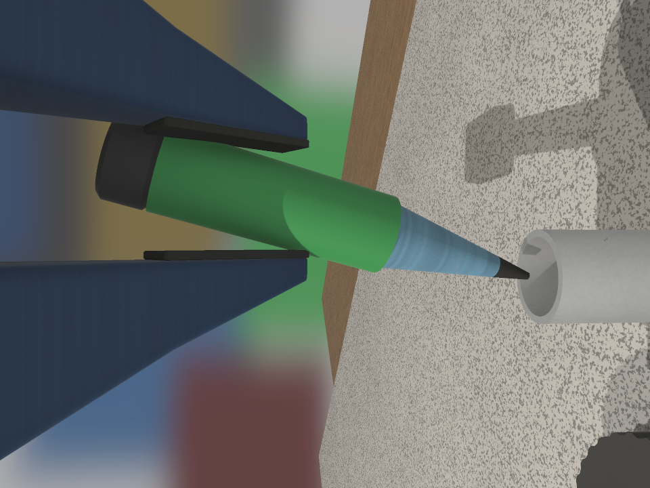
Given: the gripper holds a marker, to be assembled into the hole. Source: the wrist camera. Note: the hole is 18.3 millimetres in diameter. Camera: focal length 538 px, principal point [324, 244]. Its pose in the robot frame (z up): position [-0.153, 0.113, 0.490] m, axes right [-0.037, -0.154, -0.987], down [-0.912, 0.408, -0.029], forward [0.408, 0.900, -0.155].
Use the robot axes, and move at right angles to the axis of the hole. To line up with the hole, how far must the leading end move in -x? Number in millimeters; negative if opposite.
+1.6
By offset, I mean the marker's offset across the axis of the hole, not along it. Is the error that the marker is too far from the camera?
Yes
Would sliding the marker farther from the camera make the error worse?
Yes
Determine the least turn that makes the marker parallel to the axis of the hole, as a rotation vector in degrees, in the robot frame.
[-15, -10, 1]
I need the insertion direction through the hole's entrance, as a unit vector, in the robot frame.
[0.00, -0.07, -1.00]
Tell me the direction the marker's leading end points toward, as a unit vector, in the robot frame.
[-0.17, 0.18, -0.97]
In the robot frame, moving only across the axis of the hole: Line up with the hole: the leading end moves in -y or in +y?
-y
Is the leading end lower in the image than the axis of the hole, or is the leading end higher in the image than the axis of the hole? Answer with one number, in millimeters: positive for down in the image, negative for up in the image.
-0.1
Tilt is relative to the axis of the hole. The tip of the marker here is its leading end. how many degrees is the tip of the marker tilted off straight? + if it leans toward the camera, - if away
-10°
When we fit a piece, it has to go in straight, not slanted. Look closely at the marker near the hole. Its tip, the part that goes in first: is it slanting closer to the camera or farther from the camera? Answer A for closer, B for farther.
B
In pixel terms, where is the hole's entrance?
[537, 276]
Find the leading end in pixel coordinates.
[527, 276]
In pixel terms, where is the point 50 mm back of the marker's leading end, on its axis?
[332, 219]
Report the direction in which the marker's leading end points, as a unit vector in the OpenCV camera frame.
[0.93, 0.26, 0.24]
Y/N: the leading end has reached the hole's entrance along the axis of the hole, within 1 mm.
yes
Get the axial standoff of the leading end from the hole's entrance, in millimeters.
0.4 mm
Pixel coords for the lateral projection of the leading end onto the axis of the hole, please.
[535, 276]
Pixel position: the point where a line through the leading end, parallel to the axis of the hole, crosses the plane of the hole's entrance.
[529, 276]
